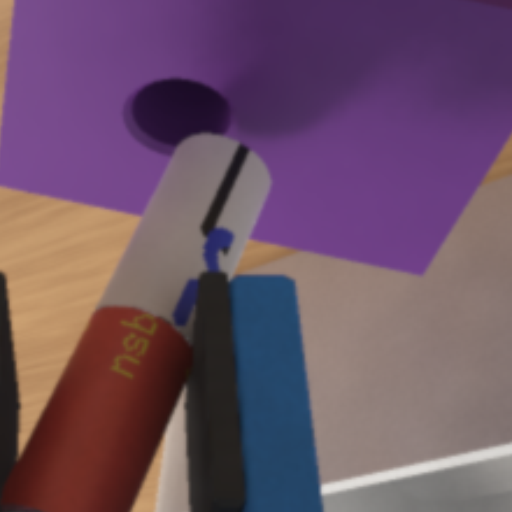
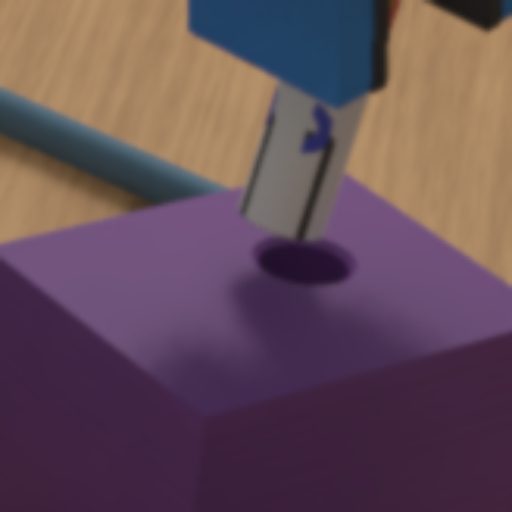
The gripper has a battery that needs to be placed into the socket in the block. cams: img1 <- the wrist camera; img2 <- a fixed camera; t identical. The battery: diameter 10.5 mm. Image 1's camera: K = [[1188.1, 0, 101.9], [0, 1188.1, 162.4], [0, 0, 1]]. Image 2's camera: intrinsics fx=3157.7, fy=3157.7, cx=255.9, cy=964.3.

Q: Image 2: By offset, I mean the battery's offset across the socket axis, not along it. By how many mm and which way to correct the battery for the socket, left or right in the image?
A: 3.4 mm right
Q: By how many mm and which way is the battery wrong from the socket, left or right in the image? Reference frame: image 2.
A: 3.4 mm left
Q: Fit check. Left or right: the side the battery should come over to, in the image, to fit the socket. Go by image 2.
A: Right
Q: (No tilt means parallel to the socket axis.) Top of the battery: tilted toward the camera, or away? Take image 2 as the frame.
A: Away
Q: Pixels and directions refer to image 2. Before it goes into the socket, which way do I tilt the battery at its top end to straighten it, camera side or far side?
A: Camera side
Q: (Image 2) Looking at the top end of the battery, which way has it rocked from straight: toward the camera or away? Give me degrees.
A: Away from the camera, 10°
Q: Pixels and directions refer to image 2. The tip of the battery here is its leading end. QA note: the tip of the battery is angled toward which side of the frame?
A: Left
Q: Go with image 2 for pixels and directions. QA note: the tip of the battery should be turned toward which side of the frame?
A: Right
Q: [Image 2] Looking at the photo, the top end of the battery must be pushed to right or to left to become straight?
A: left
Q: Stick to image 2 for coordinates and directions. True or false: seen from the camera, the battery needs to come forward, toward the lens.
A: False
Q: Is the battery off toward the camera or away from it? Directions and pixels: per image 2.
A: toward
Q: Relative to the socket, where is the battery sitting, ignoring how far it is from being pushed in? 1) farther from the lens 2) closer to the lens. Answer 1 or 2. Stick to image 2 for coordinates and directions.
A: 2
